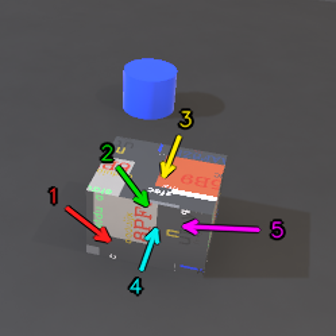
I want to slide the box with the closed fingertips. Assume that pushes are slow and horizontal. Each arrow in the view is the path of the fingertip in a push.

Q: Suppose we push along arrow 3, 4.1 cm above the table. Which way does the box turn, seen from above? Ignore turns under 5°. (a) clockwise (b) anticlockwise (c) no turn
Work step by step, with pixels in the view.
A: The push goes from (179, 137) to (164, 175).
In the view, it goes mostly down.
The center of mass is at (157, 203). Projected to the push's height, it's at (158, 192).
The push's line passes through the center of mass.
Pushing down, through the center of mass, slides it with almost no turn.
Answer: c
